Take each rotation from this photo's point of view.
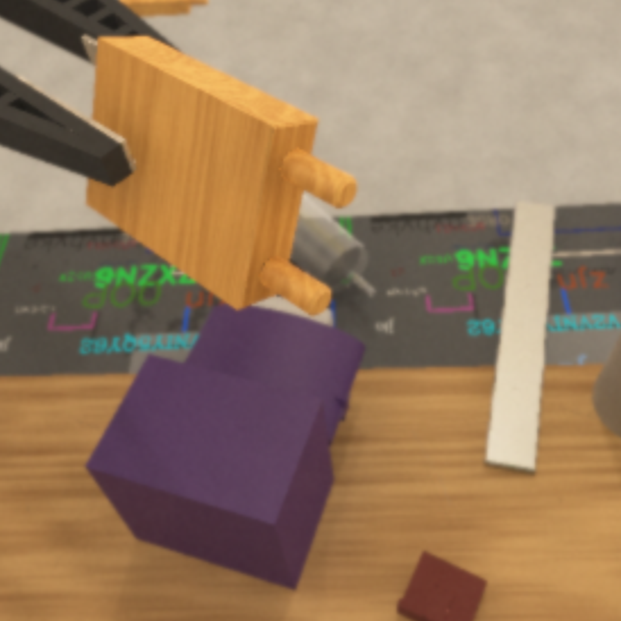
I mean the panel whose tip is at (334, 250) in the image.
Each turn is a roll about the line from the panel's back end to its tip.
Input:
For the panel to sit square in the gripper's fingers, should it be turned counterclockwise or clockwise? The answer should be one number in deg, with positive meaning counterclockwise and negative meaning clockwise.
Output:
+27
